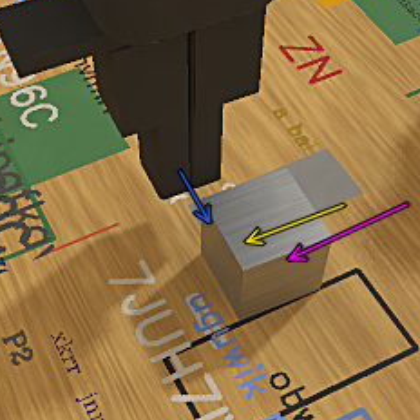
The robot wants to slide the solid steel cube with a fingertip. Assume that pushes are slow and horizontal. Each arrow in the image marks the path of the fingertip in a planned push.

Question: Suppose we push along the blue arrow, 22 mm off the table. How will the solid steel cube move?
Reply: It slides, and turns counterclockwise by about 15° (seen from above).
